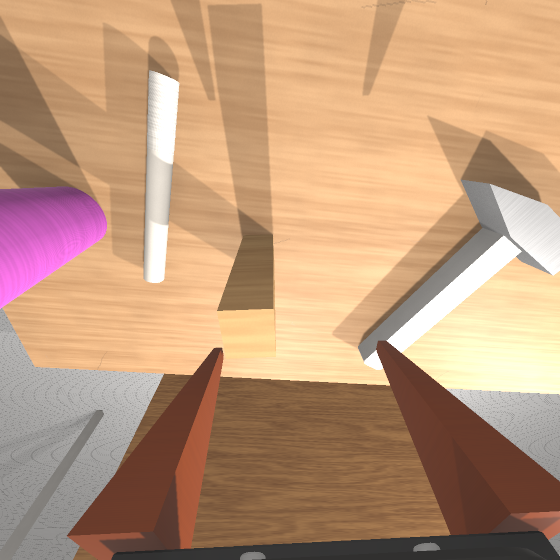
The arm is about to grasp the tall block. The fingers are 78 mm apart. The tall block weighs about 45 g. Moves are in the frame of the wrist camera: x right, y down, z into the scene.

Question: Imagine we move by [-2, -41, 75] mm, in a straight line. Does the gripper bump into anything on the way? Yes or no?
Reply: Yes

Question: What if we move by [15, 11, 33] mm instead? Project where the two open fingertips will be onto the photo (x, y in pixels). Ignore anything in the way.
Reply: [258, 352] and [378, 347]

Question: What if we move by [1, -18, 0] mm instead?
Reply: [225, 315] and [379, 308]
